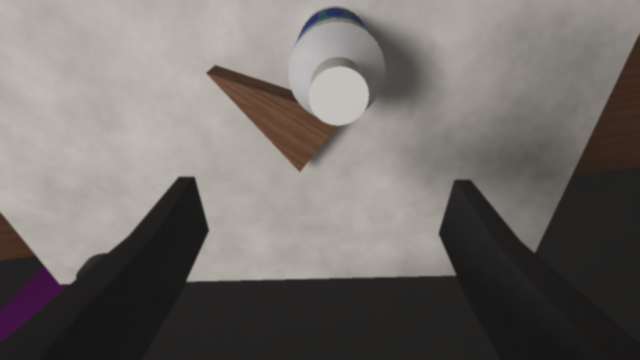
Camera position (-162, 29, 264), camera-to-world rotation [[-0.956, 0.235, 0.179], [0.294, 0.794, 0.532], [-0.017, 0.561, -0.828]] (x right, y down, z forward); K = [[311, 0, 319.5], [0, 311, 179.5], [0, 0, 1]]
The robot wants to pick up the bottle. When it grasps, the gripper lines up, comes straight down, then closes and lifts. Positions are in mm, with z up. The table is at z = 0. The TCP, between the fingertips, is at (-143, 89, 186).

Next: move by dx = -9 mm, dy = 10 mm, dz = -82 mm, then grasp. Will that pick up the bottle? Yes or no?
No
